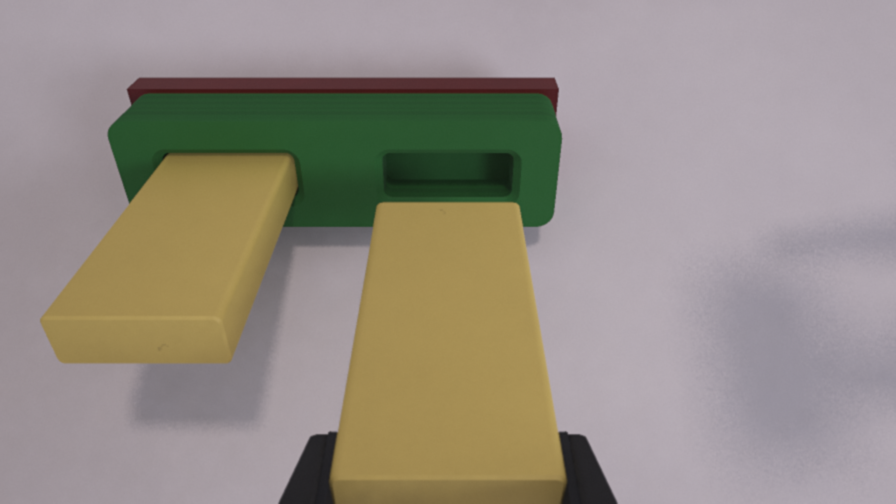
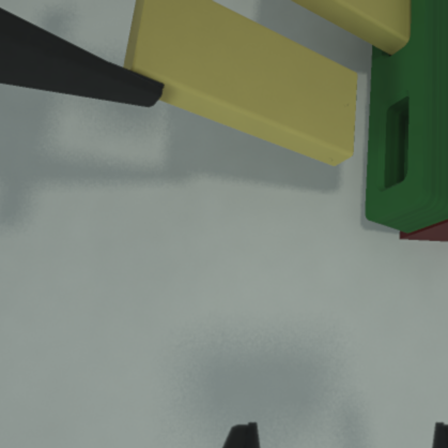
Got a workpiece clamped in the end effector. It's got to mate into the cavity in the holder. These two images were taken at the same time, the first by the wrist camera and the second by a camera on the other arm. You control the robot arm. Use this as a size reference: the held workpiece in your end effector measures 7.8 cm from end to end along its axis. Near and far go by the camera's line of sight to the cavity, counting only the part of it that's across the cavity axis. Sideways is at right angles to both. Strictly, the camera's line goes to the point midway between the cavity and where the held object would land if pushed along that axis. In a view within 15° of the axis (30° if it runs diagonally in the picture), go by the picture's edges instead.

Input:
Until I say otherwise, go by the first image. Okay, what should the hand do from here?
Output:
It's lined up and straight, so slide it straight in.
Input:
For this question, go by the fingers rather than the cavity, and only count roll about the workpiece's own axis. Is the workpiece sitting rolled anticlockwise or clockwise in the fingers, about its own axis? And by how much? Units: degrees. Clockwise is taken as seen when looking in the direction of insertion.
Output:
0°
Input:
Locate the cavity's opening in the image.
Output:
[447, 178]
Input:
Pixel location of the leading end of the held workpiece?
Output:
[448, 223]
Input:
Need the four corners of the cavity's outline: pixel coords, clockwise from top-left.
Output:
[381, 156], [514, 156], [511, 200], [384, 200]
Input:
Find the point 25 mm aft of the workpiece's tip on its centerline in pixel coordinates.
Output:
[448, 285]
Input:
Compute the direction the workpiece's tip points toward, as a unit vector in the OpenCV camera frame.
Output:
[0.00, -0.57, 0.82]
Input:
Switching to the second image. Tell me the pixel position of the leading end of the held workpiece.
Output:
[346, 119]
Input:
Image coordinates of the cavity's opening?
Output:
[392, 140]
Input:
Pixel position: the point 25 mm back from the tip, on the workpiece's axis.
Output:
[288, 94]
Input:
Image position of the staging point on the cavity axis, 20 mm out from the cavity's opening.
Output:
[352, 122]
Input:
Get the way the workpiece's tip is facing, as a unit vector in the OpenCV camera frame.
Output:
[0.80, 0.22, 0.56]
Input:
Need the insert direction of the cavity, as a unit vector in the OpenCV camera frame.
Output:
[0.80, 0.22, 0.56]
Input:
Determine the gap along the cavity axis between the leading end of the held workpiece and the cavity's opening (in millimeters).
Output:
22.8 mm
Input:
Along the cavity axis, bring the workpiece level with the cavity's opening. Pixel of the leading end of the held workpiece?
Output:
[392, 140]
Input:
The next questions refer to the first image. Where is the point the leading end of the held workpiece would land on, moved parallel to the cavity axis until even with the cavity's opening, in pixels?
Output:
[448, 178]
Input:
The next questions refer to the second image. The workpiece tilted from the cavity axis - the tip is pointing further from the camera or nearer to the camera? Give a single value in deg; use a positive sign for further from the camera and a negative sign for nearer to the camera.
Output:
0
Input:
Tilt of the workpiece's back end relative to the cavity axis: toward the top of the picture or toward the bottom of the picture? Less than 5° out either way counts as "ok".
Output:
ok
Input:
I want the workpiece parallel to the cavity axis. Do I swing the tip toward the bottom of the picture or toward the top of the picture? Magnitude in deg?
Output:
0°
